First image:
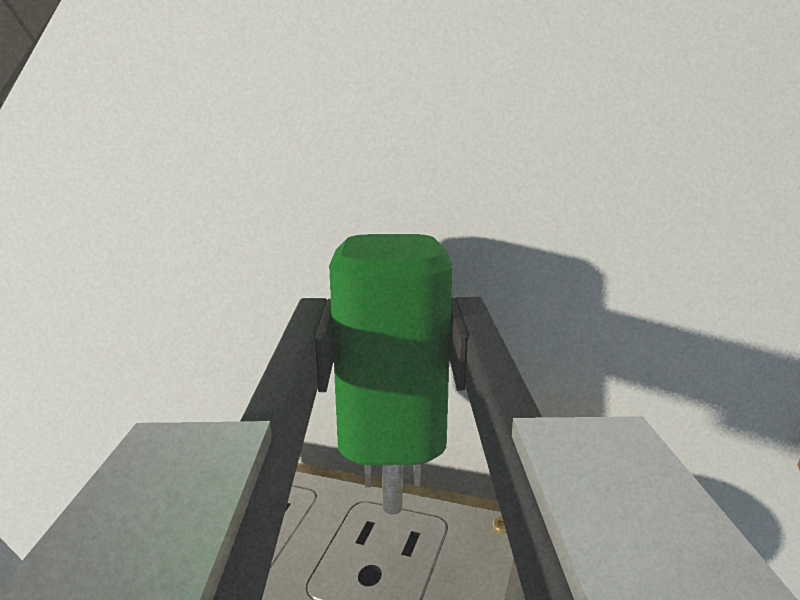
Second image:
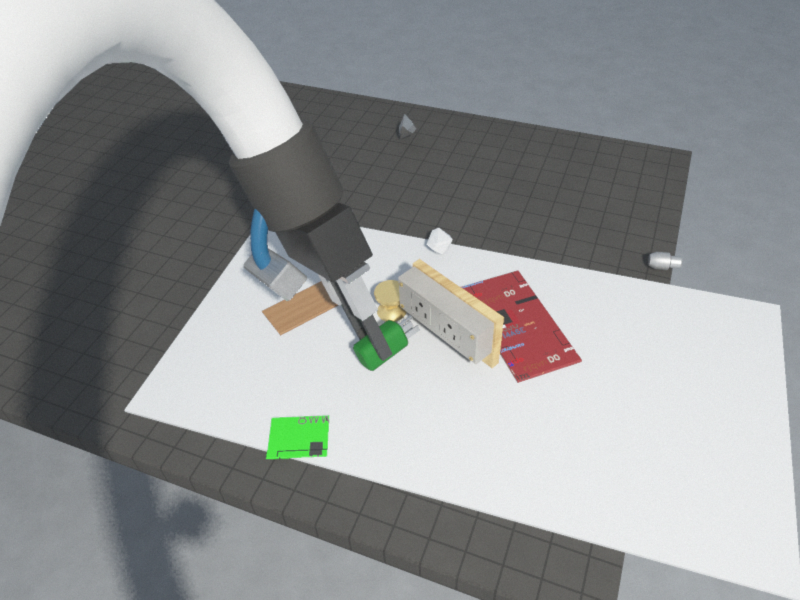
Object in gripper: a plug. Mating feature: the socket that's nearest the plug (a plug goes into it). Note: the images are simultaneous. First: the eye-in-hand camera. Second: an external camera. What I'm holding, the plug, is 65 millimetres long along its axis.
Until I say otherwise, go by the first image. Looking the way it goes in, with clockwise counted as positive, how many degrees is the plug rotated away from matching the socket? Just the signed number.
-23
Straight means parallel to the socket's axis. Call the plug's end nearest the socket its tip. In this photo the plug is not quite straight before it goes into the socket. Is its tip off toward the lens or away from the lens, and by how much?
Toward the lens, 4°
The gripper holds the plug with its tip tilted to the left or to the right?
The tip is tilted to the left.
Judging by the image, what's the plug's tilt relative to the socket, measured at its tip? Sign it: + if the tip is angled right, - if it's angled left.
-8°
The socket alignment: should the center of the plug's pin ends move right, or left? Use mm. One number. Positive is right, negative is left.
-6.1
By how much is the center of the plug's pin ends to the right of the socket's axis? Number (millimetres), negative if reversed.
6.1
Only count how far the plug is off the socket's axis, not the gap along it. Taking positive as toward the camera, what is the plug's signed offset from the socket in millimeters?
-8.9 mm
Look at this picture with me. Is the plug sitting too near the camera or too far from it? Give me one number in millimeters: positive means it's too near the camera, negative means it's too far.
-8.9 mm
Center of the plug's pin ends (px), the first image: (392, 493)
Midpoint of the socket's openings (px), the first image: (379, 554)
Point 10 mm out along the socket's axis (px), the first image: (373, 525)
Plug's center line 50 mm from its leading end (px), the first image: (391, 308)
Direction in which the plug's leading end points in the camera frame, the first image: [0.00, 0.94, 0.33]
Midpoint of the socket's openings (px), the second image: (420, 308)
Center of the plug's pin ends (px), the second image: (413, 321)
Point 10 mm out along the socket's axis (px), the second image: (413, 314)
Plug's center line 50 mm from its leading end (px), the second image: (373, 350)
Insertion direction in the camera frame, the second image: [0.74, -0.51, 0.45]
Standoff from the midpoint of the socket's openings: 9.8 mm
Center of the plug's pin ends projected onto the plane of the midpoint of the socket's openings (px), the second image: (420, 316)
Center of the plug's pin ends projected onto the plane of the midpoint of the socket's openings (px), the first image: (397, 521)
